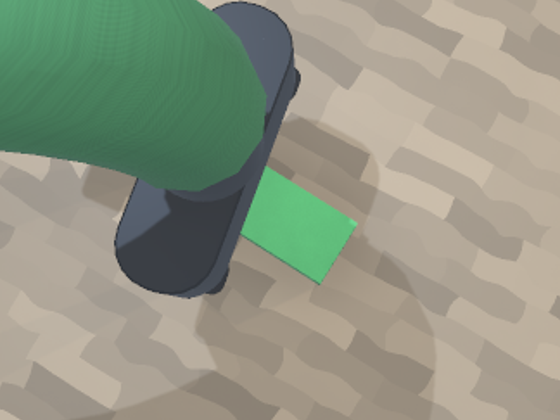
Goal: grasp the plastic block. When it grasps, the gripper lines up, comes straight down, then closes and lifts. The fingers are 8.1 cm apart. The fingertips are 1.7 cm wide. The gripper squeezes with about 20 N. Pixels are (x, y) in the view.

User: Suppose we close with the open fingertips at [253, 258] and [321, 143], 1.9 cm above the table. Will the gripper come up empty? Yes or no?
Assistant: No
